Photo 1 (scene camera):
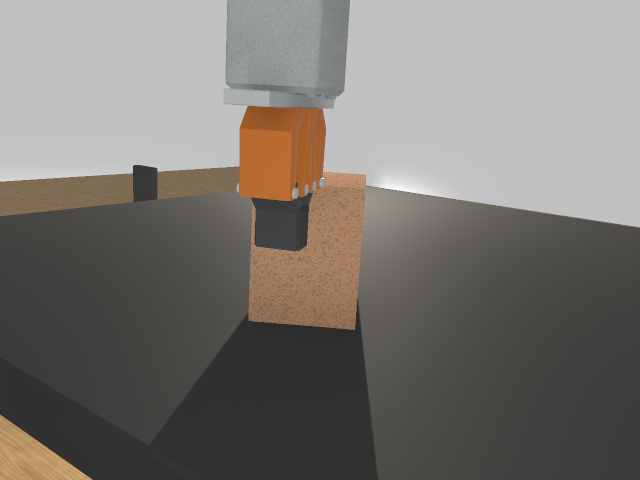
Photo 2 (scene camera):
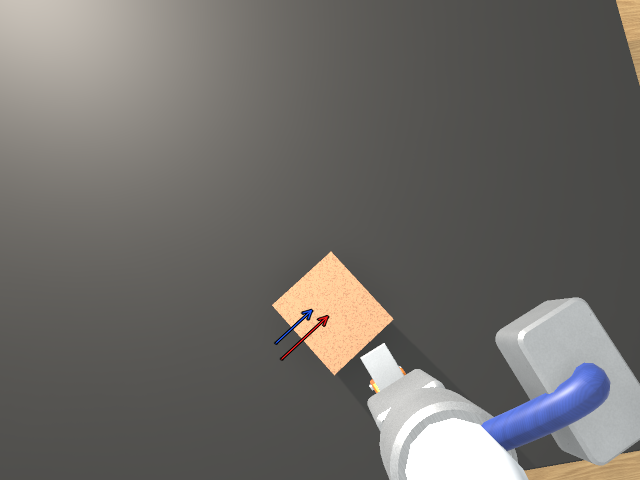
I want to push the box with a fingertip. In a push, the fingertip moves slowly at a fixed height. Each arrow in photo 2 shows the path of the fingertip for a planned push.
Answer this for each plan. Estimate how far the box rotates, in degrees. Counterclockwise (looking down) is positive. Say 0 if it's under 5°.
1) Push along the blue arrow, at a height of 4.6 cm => -11
